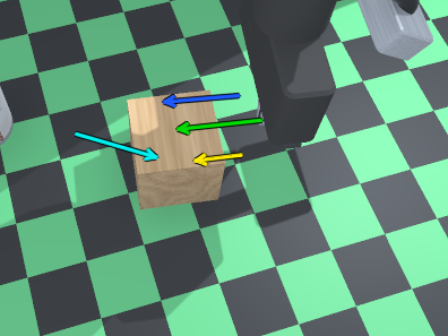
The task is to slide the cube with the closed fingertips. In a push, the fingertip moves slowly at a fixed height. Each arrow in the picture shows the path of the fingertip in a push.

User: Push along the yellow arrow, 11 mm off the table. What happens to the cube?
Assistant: It slides along with almost no turn.
